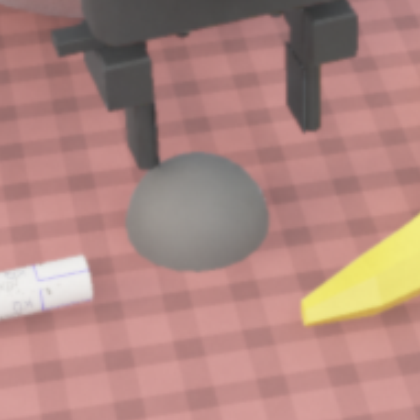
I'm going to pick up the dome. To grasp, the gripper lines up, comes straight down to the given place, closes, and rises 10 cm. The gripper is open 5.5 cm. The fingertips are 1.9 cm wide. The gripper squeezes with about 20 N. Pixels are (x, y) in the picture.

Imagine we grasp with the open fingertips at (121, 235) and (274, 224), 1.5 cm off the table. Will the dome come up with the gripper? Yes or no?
No
